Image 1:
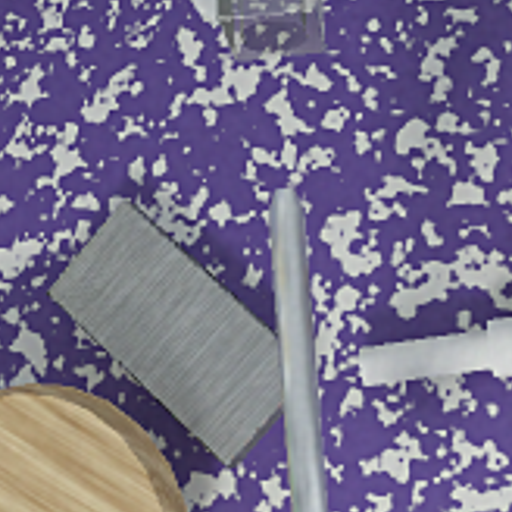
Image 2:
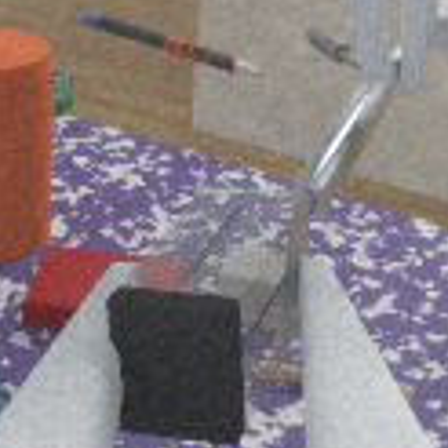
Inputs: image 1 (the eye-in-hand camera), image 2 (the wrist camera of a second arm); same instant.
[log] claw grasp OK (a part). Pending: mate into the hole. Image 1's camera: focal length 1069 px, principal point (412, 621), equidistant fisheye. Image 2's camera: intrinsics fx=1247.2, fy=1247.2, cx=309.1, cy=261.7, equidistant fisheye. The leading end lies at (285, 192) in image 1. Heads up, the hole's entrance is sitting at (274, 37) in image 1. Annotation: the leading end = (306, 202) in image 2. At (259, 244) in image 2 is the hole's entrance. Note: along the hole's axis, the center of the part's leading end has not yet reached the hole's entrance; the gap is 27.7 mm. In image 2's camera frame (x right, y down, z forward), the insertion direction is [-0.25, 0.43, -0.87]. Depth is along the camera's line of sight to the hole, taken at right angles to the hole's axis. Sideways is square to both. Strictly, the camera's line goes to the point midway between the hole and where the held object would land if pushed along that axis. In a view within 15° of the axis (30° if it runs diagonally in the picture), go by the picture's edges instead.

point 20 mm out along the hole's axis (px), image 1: (280, 142)
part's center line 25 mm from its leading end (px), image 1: (295, 333)
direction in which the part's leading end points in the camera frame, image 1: [-0.08, -0.99, -0.14]
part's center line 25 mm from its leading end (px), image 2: (338, 152)
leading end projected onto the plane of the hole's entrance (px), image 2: (262, 270)
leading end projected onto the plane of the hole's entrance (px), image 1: (275, 47)

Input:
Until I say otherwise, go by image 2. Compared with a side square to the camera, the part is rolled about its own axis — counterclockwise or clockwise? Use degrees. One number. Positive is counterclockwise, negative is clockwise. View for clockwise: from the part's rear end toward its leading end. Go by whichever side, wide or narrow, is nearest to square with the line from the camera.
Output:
-33

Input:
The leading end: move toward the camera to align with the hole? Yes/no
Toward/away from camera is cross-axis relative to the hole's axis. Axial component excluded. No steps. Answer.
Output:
yes

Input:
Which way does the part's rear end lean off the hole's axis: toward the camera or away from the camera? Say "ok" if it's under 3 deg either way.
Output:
ok

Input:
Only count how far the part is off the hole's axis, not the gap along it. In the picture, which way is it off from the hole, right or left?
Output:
right

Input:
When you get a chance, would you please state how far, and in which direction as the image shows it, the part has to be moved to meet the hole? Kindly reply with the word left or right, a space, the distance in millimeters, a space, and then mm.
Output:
left 3 mm

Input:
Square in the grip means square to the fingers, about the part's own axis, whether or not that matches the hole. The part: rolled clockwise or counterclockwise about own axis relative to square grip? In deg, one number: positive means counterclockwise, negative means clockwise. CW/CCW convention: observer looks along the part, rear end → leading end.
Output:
0

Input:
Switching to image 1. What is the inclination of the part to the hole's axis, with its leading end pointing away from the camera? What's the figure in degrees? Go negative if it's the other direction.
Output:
0
